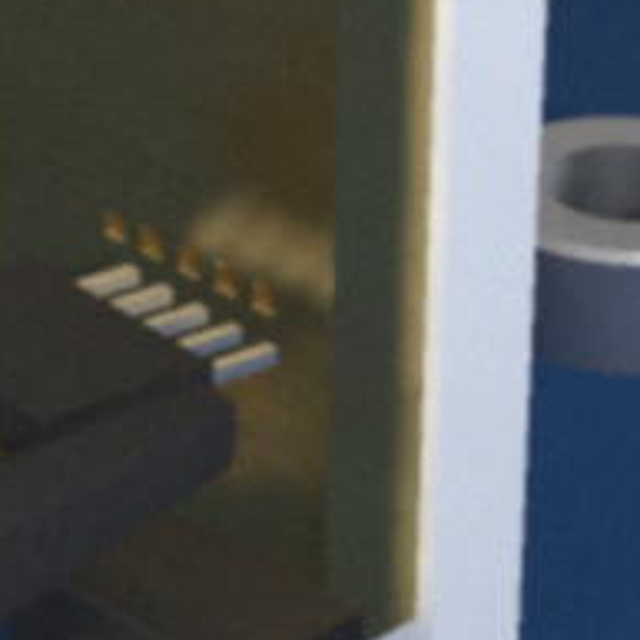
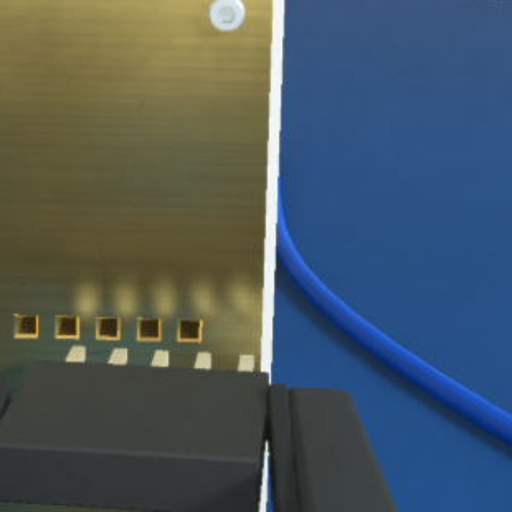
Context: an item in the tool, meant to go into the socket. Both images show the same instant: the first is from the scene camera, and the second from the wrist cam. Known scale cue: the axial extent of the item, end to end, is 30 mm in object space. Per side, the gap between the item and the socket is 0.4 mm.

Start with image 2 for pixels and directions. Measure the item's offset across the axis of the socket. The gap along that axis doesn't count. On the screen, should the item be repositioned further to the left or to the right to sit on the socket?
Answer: It should be repositioned further to the left.
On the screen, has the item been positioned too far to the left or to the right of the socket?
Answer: It has been positioned too far to the right.
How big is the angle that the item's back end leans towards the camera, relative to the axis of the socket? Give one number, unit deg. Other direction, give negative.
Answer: 3.1
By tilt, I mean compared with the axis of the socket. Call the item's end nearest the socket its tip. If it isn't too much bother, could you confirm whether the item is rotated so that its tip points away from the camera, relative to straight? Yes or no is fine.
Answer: Yes
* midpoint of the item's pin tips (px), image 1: [201, 313]
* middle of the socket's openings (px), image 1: [187, 261]
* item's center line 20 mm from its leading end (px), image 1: [37, 366]
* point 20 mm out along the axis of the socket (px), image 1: [37, 331]
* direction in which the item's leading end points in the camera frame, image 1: [0.84, -0.22, 0.50]
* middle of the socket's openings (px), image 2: [107, 328]
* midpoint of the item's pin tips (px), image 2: [162, 356]
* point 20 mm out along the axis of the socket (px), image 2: [91, 410]
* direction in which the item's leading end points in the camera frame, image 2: [0.10, -0.13, 0.99]
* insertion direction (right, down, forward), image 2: [0.02, -0.19, 0.98]
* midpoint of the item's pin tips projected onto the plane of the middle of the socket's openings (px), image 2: [164, 337]
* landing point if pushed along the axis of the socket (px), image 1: [239, 295]
